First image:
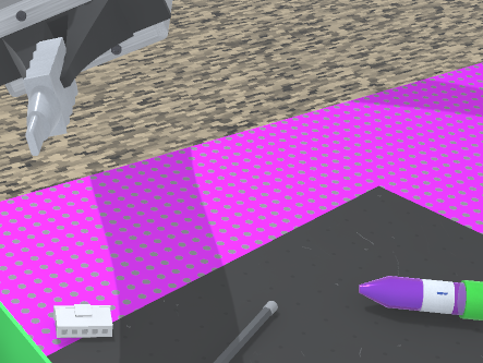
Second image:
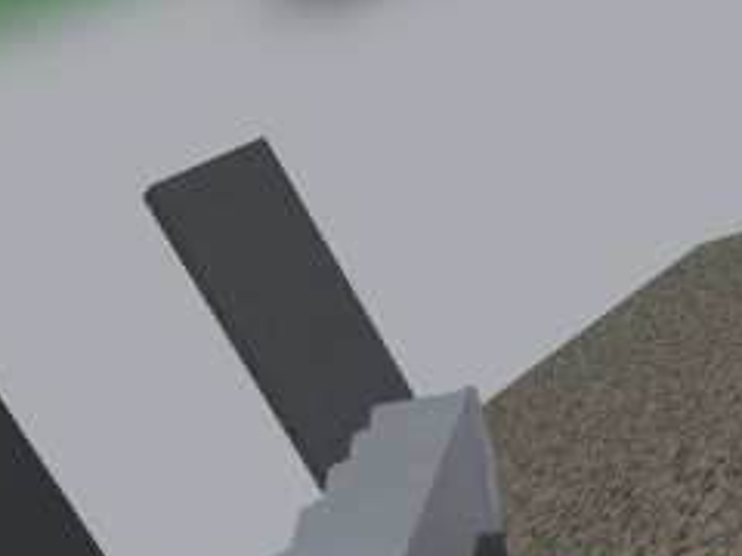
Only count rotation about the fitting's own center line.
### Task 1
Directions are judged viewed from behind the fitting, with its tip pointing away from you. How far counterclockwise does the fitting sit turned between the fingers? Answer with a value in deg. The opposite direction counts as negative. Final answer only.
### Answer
10

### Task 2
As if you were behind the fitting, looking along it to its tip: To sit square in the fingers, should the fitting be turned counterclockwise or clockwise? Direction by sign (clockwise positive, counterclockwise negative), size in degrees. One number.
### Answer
10

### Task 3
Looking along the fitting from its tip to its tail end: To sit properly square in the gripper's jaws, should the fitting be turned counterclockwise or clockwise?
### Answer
Counterclockwise
